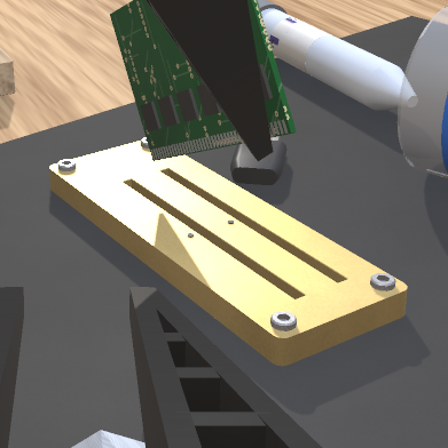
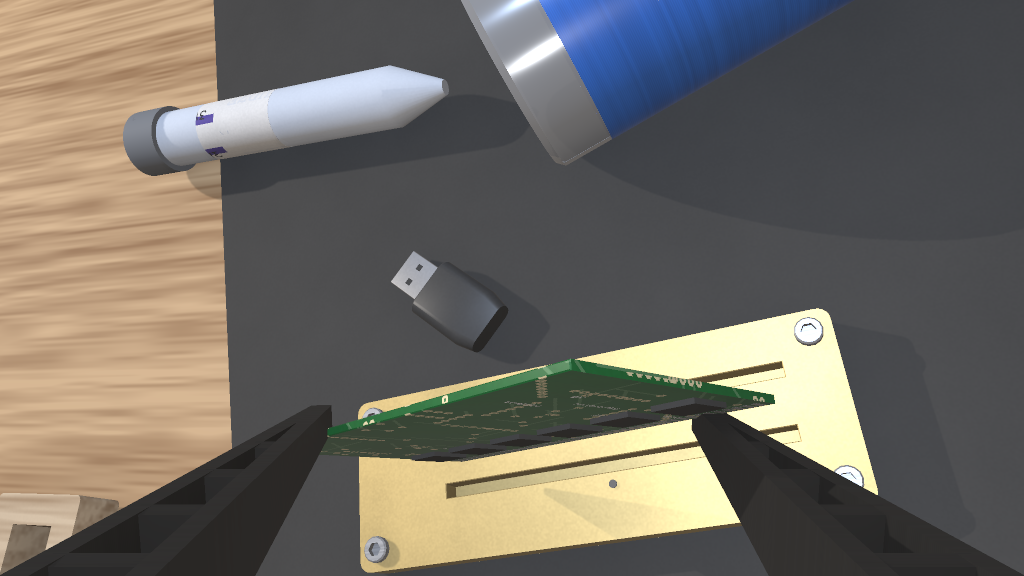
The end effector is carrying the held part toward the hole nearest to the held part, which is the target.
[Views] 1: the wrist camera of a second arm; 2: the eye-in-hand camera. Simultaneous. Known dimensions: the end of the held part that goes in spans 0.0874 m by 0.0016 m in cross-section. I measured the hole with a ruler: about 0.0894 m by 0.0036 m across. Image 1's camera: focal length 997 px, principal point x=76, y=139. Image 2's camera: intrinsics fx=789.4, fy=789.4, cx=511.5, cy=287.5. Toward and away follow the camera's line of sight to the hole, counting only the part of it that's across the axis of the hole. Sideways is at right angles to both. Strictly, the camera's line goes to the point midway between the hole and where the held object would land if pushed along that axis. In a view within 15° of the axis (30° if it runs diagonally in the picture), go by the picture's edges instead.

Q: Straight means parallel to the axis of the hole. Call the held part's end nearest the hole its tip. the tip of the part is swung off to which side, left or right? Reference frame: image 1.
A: right

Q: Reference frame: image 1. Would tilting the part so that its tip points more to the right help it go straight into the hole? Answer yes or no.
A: no

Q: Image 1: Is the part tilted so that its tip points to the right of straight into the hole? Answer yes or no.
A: yes

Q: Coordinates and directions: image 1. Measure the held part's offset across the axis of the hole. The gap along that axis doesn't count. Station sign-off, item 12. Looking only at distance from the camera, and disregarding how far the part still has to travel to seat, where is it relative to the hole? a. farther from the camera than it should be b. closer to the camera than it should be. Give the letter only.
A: b

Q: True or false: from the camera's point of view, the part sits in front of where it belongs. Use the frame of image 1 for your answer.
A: True

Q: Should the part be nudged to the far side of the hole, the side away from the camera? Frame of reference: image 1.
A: Yes

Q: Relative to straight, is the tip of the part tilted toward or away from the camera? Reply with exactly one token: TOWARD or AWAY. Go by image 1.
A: TOWARD

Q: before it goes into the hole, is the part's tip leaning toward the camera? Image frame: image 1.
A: yes

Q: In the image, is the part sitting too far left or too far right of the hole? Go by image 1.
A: Right
